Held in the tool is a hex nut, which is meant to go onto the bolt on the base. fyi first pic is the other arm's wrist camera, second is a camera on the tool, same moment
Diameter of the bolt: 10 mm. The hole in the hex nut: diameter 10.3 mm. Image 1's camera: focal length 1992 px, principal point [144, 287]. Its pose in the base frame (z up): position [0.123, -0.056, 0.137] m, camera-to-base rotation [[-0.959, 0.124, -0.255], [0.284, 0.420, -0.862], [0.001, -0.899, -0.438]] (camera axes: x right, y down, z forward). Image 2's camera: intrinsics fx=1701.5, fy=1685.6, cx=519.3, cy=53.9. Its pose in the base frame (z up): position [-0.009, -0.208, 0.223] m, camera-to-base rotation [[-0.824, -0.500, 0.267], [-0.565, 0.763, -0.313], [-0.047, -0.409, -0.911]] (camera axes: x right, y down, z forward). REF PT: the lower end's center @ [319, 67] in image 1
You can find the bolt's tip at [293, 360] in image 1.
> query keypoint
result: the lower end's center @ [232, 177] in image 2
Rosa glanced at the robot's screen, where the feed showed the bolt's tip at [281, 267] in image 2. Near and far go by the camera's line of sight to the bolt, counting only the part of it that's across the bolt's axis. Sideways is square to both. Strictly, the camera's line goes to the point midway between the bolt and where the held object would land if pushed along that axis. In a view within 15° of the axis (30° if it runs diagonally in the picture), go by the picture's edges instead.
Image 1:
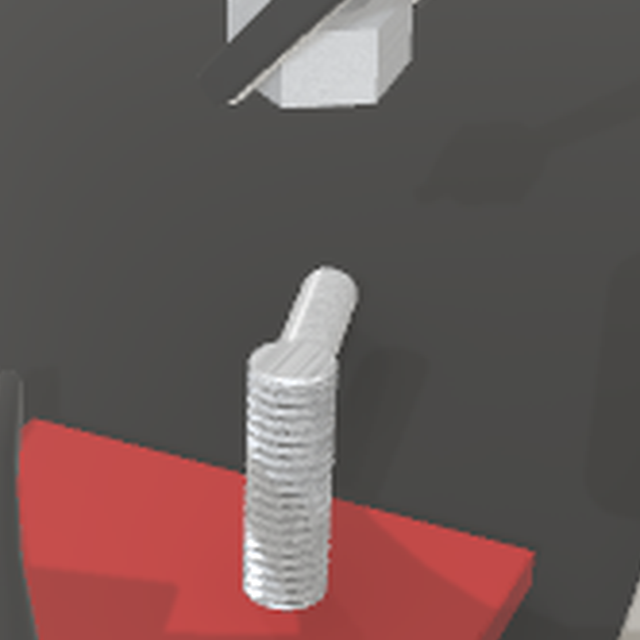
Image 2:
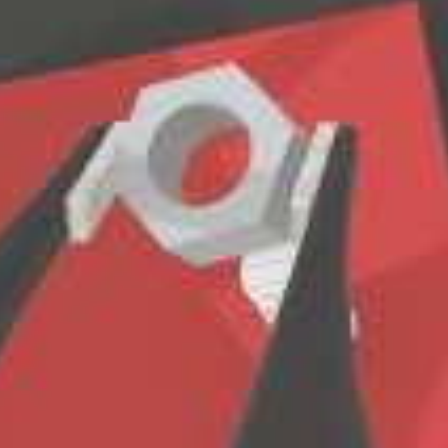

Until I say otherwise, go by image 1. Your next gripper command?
Tilt the hex nut's rear end 10° to the far side, pivoting on its lower end. Shift the hex nut 1.5 mm left. Then push it straight on.
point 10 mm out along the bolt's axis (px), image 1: [296, 277]
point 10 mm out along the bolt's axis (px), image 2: [265, 240]
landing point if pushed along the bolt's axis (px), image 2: [290, 276]
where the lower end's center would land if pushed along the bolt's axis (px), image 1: [307, 359]
